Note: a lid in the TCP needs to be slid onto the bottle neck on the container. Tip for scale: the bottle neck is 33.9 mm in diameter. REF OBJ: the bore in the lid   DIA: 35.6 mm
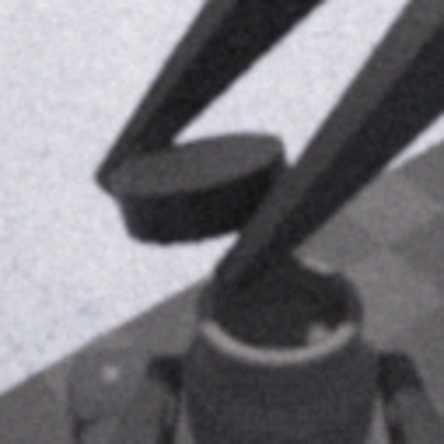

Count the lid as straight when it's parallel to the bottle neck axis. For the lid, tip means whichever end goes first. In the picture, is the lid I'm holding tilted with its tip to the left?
No
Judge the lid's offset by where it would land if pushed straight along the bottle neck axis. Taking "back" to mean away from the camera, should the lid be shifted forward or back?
forward
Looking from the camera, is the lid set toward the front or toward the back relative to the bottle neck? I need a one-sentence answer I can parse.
It is set toward the back.
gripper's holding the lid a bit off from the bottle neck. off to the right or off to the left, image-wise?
to the left
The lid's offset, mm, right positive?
-13.7 mm
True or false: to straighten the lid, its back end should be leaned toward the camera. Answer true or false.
true
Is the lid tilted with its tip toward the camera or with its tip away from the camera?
It's tilted 14° with its tip toward the camera.
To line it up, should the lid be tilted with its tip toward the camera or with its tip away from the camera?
Tilt it 14° with its tip away from the camera.
